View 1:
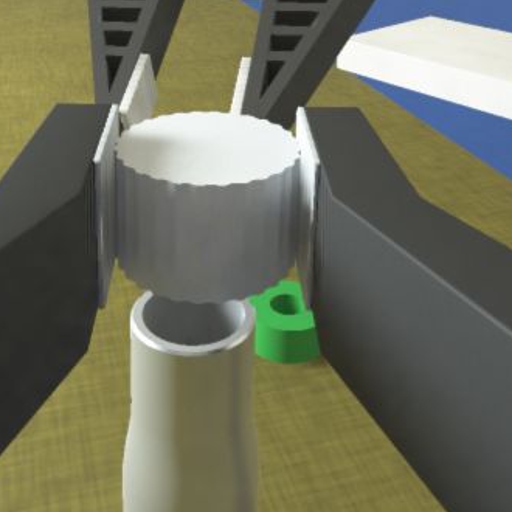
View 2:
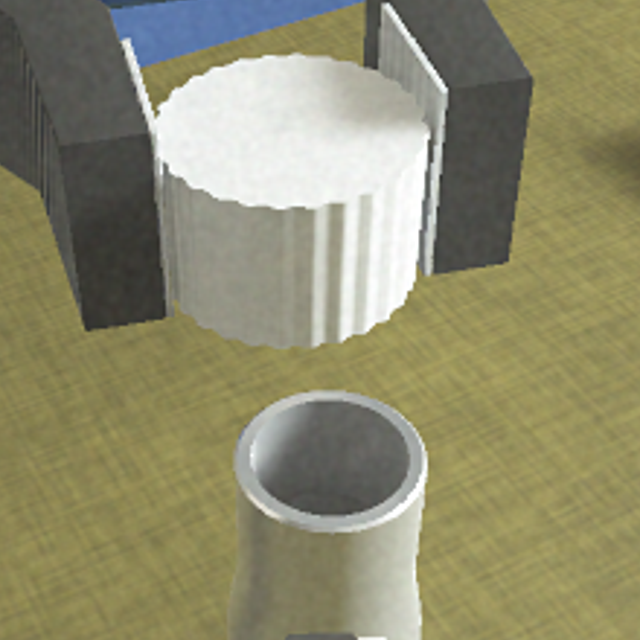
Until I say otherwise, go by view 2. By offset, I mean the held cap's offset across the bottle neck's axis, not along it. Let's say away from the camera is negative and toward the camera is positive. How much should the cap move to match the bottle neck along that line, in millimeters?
+10.3 mm

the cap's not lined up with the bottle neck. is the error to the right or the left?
to the left

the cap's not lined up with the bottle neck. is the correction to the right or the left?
to the right
